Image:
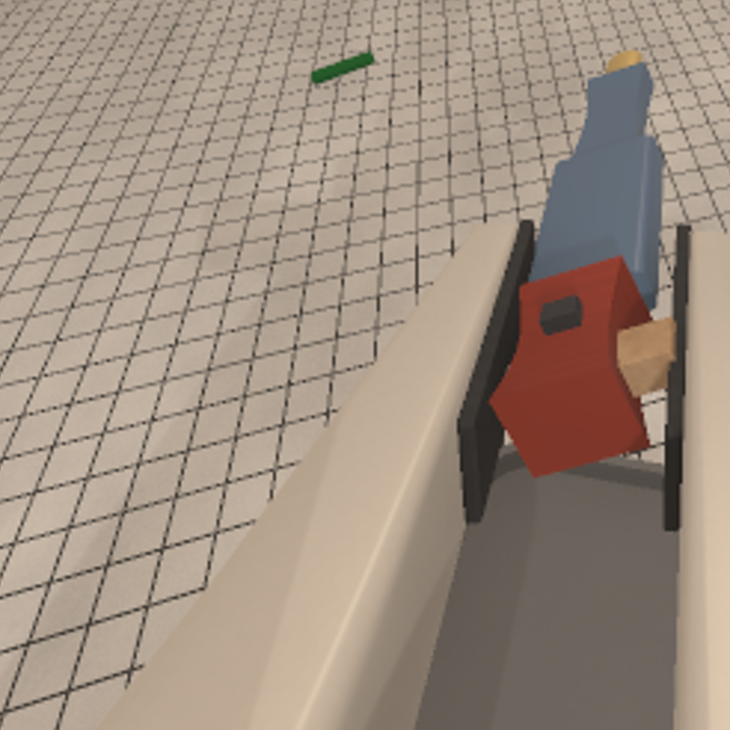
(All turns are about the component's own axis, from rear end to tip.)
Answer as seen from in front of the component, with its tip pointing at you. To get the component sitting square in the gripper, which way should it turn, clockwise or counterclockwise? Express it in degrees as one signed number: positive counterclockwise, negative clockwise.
21

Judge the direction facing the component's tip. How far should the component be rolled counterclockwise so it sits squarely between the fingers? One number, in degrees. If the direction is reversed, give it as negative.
21
